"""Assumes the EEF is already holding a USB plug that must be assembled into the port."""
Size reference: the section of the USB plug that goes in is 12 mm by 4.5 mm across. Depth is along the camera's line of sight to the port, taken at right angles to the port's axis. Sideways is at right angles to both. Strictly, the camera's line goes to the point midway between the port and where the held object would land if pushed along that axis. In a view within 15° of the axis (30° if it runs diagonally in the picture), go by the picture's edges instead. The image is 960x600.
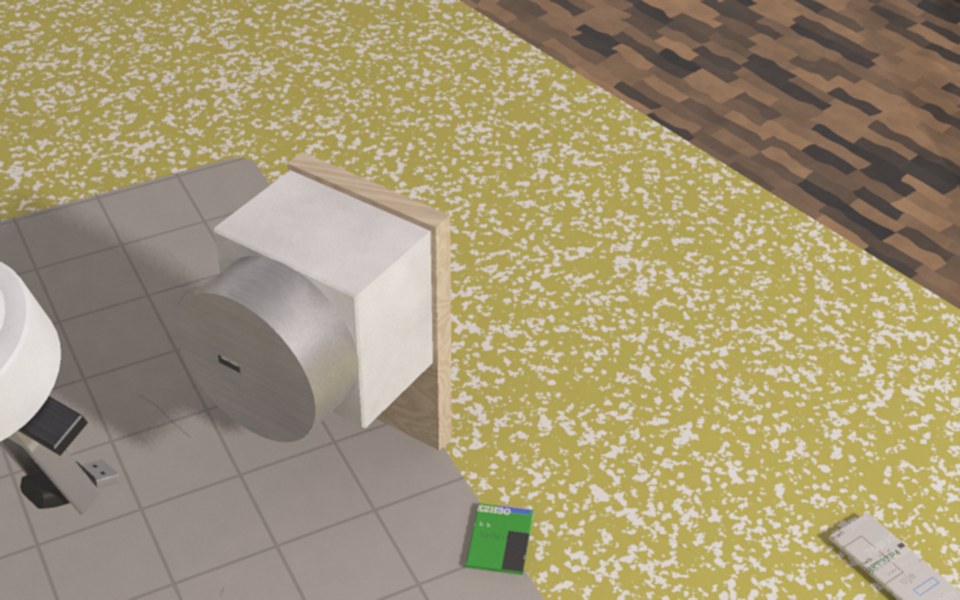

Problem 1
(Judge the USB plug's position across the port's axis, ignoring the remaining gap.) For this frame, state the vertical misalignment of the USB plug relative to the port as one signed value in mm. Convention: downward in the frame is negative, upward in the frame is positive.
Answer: -1.8 mm
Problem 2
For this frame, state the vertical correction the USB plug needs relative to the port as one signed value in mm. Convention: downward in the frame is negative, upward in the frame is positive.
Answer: +1.8 mm
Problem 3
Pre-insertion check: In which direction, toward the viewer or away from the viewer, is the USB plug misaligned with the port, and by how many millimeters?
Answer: Away from the viewer, 2.5 mm
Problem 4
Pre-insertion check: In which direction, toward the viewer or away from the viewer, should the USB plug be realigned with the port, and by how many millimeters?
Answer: Toward the viewer, 2.5 mm
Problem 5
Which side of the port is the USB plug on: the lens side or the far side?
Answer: the far side
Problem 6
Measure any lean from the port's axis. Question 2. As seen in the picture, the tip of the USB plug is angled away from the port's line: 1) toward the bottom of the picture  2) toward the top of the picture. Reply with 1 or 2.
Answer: 1
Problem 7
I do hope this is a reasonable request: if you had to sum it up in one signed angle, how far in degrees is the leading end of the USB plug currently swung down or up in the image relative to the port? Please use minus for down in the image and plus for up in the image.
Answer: -22°
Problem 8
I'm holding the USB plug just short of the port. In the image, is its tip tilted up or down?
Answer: Down
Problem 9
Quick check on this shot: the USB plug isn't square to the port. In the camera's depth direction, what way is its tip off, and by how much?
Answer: Away from the camera, 11°
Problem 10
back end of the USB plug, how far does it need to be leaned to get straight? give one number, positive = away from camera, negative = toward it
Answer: +11°
